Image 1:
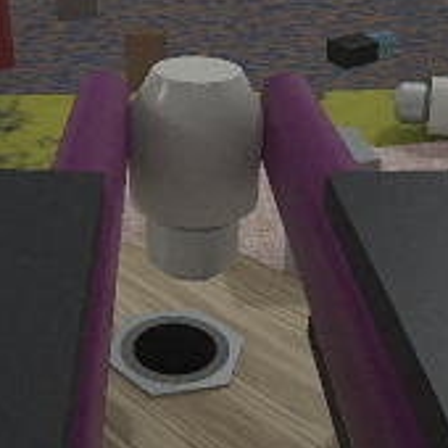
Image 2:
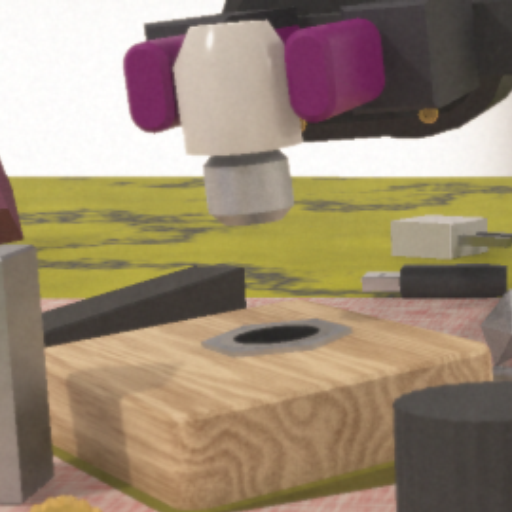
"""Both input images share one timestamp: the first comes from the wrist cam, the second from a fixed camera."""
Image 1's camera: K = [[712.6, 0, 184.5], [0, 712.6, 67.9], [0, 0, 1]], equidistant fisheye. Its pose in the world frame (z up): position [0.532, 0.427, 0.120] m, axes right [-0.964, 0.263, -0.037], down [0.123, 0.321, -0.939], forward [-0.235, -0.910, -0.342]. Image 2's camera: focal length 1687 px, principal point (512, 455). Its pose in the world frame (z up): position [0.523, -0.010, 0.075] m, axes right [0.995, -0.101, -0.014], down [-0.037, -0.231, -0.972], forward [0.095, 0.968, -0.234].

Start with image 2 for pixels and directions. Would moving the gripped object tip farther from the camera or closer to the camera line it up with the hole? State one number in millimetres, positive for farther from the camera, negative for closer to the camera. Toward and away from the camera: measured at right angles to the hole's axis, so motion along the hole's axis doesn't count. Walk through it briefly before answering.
Image 2: tip at (253, 220), hole at (276, 334)
Image 1: tip at (191, 263), hole at (174, 348)
Let g be the gap along the axis, d the offset away from image 2's camera, and s the offset to the right in image 2
s ≈ -1.8 mm
In image 2 it looks 22.4 mm out along the axis: 0.98 g + 0.2 d = 22.4
In image 1 it looks 15.6 mm out along the axis: 0.77 g - 0.6 d - 0.2 s = 15.6
Solving: g = 22.2 mm, d = 3.1 mm
Final answer: -3.1
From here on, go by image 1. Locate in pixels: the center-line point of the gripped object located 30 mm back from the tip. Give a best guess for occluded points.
(196, 110)
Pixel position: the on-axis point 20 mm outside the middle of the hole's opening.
(176, 266)
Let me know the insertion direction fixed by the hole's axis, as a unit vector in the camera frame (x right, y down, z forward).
[-0.02, 0.96, 0.29]
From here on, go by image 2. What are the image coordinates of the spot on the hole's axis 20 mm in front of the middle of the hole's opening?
(264, 233)
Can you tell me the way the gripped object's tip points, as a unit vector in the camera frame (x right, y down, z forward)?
[0.08, 0.96, 0.28]
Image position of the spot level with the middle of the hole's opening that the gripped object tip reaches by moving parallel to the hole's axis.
(267, 332)
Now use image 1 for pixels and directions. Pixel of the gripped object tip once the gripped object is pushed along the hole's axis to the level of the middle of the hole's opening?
(188, 356)
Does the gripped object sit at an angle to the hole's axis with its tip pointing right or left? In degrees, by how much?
0°
